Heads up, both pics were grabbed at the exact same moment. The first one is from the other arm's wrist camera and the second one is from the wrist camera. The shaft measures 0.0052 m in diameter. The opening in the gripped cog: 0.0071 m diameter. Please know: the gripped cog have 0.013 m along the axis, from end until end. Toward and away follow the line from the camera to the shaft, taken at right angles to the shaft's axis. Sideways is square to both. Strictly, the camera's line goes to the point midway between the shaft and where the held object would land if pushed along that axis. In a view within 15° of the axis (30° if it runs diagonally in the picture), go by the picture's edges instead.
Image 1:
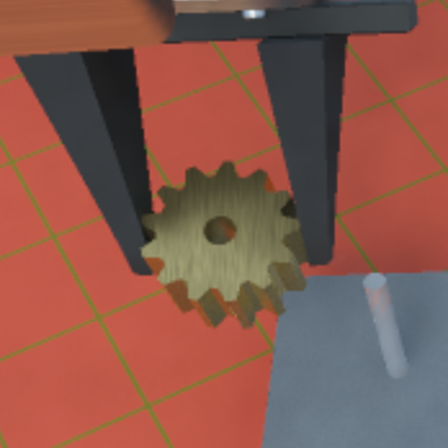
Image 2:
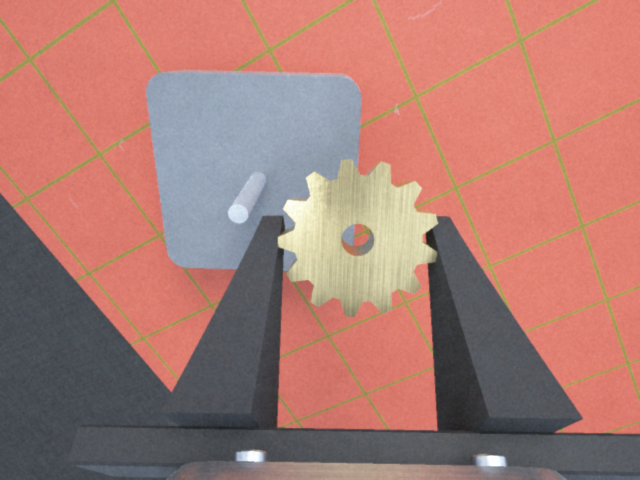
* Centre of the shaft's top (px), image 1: (374, 281)
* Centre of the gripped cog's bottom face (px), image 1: (236, 261)
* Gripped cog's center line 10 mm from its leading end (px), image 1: (224, 238)
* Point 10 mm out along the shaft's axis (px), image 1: (366, 250)
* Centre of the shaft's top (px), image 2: (238, 213)
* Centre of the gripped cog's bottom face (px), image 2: (355, 231)
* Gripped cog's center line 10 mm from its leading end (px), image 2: (357, 237)
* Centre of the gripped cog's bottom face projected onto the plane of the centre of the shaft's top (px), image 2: (354, 222)
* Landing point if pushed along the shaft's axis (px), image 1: (244, 281)
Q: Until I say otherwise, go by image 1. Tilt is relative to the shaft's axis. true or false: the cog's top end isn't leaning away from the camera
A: true
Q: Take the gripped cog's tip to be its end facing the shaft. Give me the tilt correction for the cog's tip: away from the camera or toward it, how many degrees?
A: Toward the camera, 15°
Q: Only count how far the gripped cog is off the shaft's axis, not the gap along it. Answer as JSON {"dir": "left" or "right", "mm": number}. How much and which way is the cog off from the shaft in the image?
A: {"dir": "left", "mm": 28}
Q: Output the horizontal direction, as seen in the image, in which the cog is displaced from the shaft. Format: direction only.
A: left
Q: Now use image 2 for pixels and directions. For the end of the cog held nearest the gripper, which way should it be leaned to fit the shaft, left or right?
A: right
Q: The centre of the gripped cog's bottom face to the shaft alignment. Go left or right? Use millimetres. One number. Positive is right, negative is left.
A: -30
